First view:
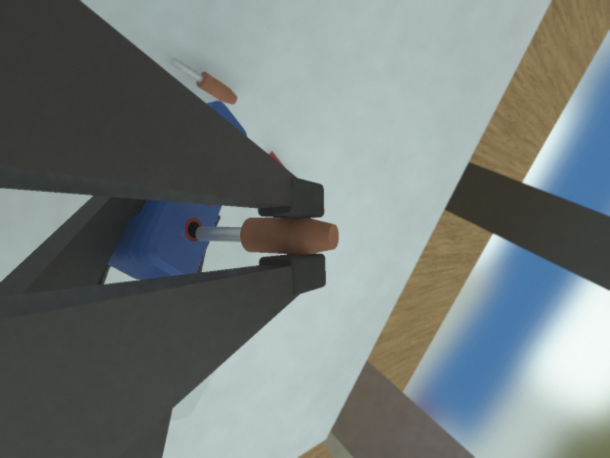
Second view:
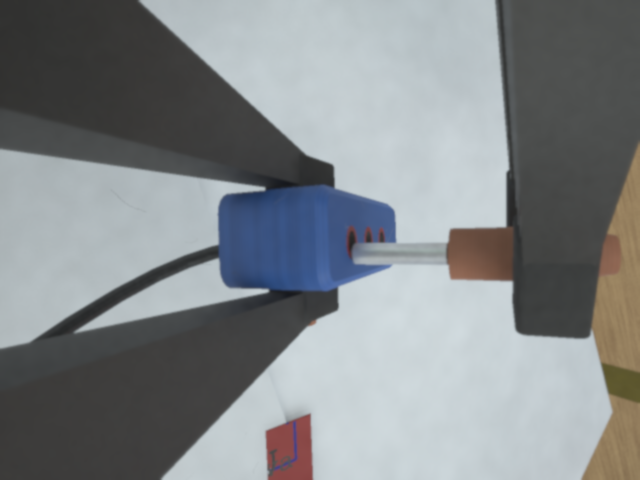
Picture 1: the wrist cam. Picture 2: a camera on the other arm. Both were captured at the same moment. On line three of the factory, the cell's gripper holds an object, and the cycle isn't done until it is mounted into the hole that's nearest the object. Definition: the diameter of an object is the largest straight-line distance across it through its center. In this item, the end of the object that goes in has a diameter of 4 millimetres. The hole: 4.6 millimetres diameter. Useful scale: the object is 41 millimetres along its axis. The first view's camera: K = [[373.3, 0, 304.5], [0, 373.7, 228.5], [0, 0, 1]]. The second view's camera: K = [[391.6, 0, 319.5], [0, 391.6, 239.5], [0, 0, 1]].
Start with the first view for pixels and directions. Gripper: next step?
Swing the object's back end 2° toward the top of the picture, pivoting on its leading end. Shift the object 1.2 mm toward the top of the picture and 1.8 mm nearer to the camera. Then slide it straight in.
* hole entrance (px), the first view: [193, 229]
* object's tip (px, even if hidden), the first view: [199, 233]
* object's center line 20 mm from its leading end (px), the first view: [257, 235]
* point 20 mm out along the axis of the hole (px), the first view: [252, 227]
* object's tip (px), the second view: [353, 253]
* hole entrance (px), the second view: [351, 242]
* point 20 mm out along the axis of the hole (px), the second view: [462, 239]
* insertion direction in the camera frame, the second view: [-0.92, 0.03, 0.39]
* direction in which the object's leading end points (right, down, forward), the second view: [-0.91, 0.01, 0.42]
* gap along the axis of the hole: 0.2 mm
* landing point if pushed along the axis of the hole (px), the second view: [352, 253]
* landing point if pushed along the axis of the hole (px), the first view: [198, 233]
